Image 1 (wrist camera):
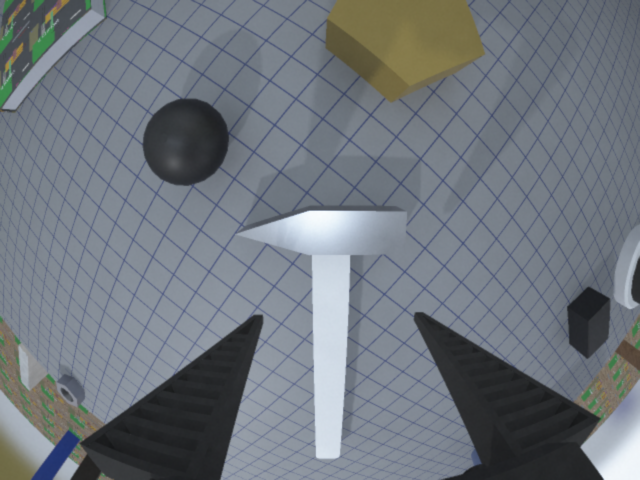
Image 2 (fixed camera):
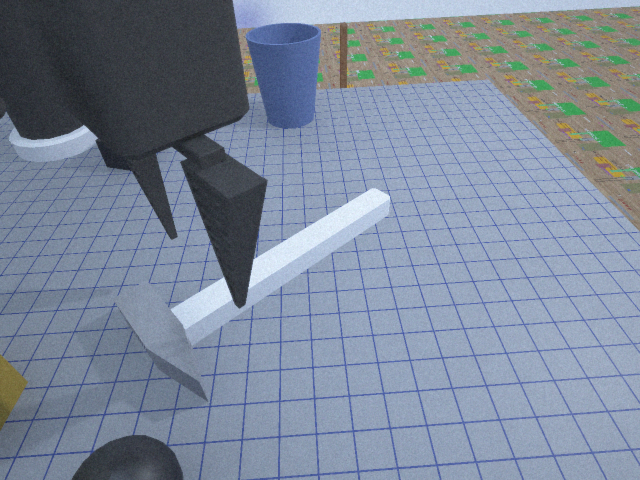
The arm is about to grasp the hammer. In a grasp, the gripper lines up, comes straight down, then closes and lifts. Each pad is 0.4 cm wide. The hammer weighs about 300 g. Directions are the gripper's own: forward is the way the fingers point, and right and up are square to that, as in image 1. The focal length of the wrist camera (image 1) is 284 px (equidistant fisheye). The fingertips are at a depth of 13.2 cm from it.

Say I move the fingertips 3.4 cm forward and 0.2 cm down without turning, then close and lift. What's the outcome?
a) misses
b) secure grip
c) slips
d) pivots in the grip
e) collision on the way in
b

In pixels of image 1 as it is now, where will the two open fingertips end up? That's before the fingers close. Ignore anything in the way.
(274, 292) and (397, 291)
